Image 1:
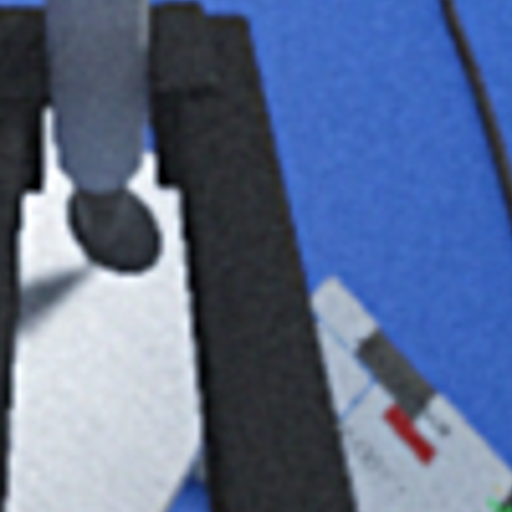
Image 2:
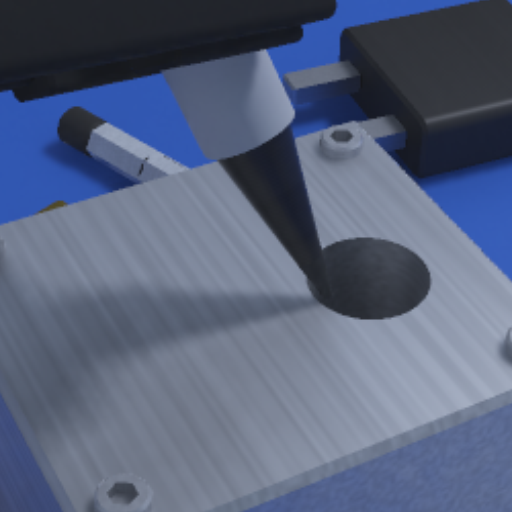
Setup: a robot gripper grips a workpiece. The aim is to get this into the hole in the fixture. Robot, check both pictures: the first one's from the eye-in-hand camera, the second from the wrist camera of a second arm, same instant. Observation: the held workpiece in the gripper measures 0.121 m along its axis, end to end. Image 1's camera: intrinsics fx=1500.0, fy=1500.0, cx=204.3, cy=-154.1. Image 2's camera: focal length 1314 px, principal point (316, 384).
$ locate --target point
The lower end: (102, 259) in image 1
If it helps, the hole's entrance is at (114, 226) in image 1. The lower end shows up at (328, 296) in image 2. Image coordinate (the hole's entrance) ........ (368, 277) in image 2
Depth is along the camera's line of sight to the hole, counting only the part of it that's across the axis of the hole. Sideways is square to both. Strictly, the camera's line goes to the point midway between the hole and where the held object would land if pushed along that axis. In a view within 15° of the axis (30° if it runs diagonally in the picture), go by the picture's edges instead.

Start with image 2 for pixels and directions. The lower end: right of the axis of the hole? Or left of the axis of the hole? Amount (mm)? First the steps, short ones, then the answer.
Lower end at (328, 296), hole at (368, 277)
Gap along the axis ≈ 0.4 mm
Pushed straight in, it lands at (328, 299)
Its miss has a component of 38.7 px left
Scale that way ≈ 8.5 px/mm
Offset = 38.7 / 8.5 = 4.6 mm
Final answer: left, 4.6 mm
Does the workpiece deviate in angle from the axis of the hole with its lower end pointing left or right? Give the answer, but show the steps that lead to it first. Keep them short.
Lower end at (328, 296)
30 mm back along its center line: (215, 64)
If it were straight, that would be at (338, 72)
The difference has a component of 127.4 px left
At about 9.72 px/mm, that's 127.4 / 9.72 = 13.1 mm
Its top leans asin(13.1 / 30) = 26° that way, so its lower end points right
Final answer: right
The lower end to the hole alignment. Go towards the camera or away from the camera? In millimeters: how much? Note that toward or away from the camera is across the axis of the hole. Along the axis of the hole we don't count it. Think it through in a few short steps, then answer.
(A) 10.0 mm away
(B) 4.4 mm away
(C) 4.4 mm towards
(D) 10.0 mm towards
Image 2: lower end at (328, 296), hole at (368, 277)
Image 1: lower end at (102, 259), hole at (114, 226)
Let g be the gap along the axis, d the offset away from image 2's camera, and s the offset to the right in image 2
s ≈ -4.6 mm
In image 2 it looks -2.6 mm out along the axis: 0.76 g + 0.65 d + 0.01 s = -2.6
In image 1 it looks 1.6 mm across the axis (right is positive): -0.87 d + 0.49 s = 1.6
Solving: g = 0.4 mm, d = -4.4 mm
Final answer: B
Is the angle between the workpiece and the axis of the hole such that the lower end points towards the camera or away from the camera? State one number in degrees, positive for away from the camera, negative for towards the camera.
-13
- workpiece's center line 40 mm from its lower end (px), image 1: (97, 48)
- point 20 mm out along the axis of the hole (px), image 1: (191, 137)
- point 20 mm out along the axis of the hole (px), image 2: (378, 136)
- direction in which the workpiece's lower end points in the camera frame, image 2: [0.40, 0.78, 0.48]
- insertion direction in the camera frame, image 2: [-0.03, 0.70, 0.71]
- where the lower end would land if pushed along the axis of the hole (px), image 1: (100, 261)
